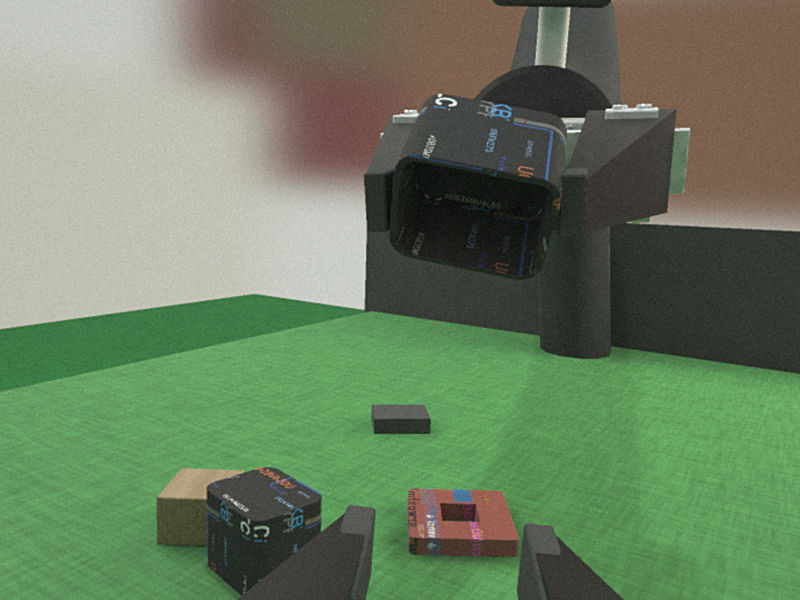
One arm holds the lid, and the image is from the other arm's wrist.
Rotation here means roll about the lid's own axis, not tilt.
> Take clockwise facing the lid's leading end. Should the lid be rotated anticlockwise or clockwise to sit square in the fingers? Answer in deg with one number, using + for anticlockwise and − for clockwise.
14
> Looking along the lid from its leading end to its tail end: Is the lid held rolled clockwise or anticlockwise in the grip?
clockwise
